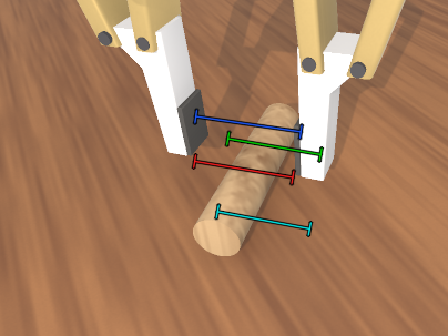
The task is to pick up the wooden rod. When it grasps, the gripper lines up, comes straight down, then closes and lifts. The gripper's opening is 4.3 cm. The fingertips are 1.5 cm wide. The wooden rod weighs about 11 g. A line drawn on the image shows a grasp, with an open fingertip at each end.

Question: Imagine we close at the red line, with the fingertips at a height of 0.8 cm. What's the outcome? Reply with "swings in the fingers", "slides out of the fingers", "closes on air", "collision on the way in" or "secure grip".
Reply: secure grip
